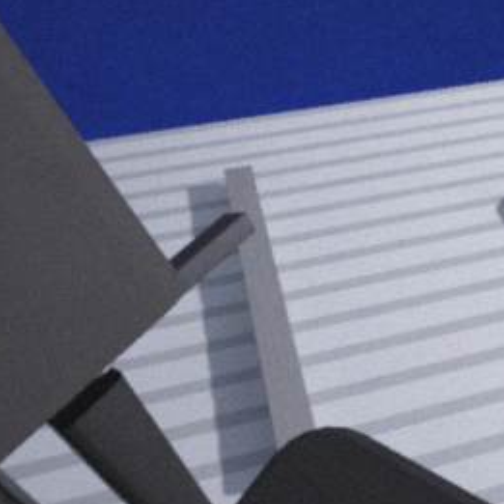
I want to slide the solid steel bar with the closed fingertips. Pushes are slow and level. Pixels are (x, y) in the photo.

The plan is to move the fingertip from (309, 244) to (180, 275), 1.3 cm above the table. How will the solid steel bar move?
It slides, and turns counterclockwise by about 40° (seen from above).

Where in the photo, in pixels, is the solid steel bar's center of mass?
(264, 295)

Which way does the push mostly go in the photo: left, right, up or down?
left
